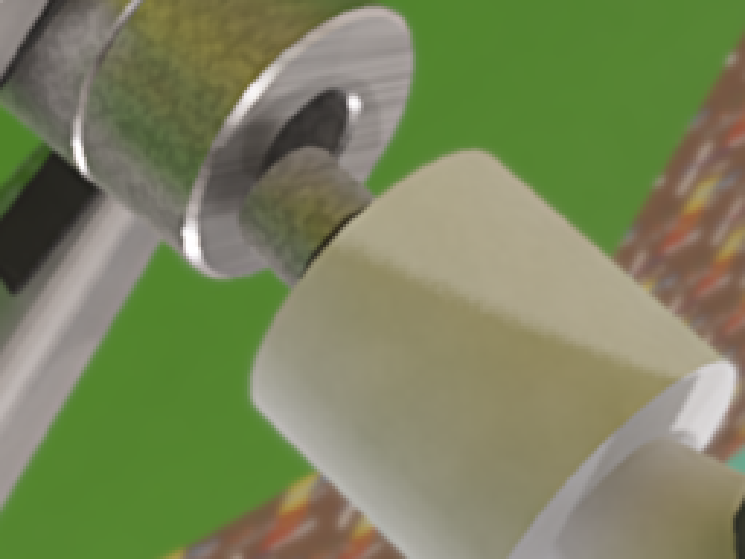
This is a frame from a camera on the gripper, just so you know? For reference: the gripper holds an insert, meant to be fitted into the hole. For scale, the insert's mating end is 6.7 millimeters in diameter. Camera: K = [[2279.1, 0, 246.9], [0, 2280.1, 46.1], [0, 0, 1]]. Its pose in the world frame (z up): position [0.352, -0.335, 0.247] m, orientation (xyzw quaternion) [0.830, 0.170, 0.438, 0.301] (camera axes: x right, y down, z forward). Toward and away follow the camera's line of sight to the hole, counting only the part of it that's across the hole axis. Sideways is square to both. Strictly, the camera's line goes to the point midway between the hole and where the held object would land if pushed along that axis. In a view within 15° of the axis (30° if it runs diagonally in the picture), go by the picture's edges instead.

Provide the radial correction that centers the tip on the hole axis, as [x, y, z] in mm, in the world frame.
[3.1, 1.9, -0.3]
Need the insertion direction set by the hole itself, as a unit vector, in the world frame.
[0.00, -0.15, -0.99]
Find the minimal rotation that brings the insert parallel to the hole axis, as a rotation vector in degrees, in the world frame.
[-5, 0, 0]
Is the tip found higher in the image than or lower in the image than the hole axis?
Lower
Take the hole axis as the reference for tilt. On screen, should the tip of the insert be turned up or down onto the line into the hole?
down
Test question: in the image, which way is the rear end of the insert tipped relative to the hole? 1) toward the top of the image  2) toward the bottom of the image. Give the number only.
2
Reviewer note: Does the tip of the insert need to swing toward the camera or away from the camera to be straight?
The tip needs to swing 2° away from the camera.
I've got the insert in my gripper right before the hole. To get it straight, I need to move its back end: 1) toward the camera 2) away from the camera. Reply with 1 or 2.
1
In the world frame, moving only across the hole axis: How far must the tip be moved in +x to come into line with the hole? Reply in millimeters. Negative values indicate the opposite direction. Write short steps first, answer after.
Move down in the image ≈ -2.8 mm, along [-0.35, -0.92, 0.14]
Move away from the camera ≈ 2.2 mm, along [0.94, -0.35, 0.05]
x: -2.8 × -0.35 + 2.2 × 0.94 = 3.0 mm
So: 3.0
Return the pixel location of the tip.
(280, 192)
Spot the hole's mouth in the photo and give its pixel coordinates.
(307, 149)
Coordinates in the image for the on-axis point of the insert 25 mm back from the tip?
(614, 506)
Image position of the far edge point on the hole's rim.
(330, 167)
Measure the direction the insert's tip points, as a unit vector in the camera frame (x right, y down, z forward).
[-0.66, -0.60, 0.46]
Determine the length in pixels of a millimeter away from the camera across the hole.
7.9
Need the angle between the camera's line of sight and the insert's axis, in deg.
66°
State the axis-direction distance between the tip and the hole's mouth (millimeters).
1.4 mm
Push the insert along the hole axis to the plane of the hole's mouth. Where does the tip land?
(262, 178)
